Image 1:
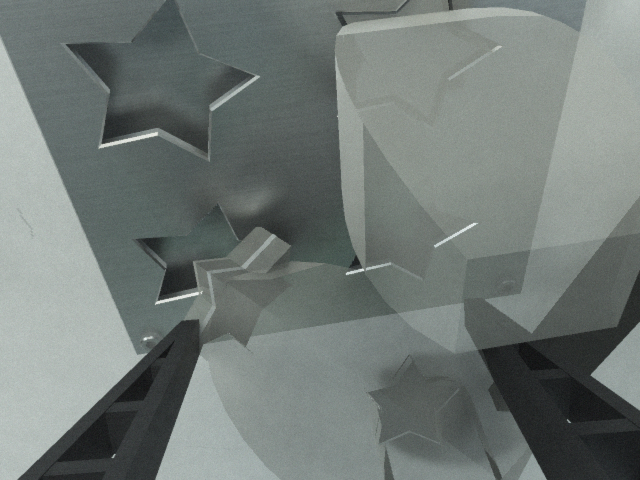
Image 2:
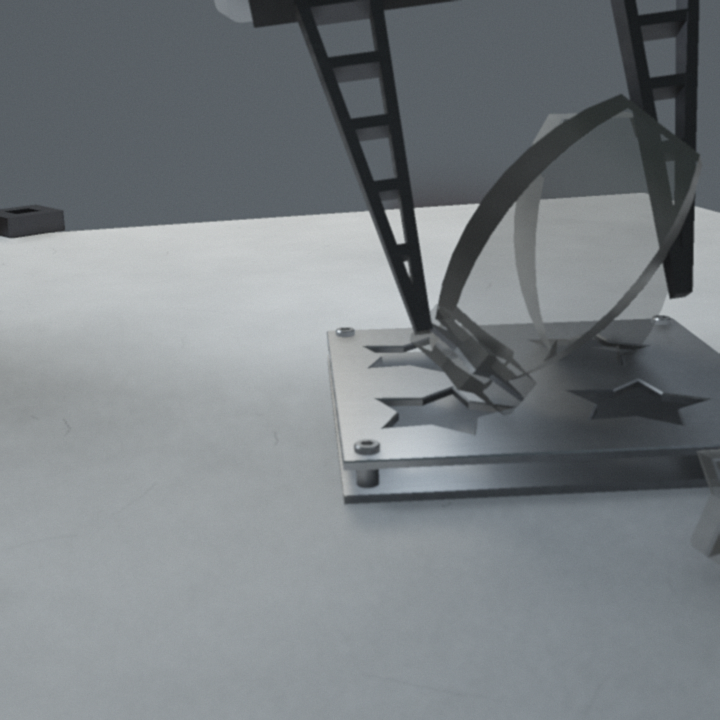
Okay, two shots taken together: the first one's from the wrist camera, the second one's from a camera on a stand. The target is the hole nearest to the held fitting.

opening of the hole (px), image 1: (207, 263)
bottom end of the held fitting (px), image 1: (226, 285)
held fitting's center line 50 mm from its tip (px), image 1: (404, 414)
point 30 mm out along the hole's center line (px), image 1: (209, 365)
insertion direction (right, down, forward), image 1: [-0.16, -0.66, 0.73]
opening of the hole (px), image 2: (439, 410)
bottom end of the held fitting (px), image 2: (457, 373)
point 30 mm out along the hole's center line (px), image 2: (439, 286)
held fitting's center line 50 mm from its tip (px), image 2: (598, 206)
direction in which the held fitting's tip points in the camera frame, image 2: [-0.61, 0.75, 0.23]
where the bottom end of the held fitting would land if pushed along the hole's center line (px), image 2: (457, 408)
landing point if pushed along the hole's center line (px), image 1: (225, 259)
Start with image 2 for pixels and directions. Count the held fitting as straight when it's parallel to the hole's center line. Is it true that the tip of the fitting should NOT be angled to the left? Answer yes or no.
yes
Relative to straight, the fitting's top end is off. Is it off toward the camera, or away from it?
away
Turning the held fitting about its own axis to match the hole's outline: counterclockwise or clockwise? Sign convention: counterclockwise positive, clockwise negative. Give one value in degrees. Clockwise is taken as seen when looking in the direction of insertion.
27.6
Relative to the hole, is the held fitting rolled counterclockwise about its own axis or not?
no
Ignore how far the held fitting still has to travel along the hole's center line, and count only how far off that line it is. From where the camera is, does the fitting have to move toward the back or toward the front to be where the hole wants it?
front
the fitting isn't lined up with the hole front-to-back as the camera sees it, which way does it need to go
forward, toward the camera
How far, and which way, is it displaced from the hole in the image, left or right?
4.1 mm right
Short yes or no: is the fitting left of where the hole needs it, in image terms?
No
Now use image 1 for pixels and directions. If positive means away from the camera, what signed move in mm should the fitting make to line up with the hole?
+1.2 mm
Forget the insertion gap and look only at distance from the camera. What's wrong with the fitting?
Too close to the camera.
